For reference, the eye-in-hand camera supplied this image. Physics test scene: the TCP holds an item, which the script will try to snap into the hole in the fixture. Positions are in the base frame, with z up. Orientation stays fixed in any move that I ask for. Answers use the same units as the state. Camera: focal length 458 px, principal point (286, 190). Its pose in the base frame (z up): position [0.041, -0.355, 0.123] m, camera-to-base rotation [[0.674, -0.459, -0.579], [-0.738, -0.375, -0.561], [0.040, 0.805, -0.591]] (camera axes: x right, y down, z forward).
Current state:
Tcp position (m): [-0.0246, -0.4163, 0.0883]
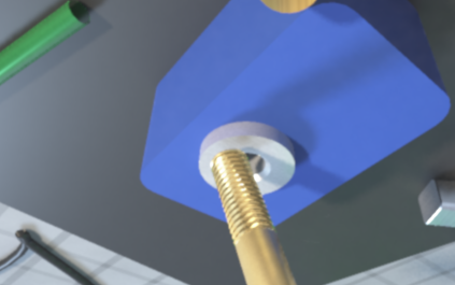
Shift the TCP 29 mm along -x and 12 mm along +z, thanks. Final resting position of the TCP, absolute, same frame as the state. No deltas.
[-0.0536, -0.4163, 0.1003]
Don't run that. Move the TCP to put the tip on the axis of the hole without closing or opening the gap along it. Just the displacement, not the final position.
[-0.0031, -0.0085, 0.0000]
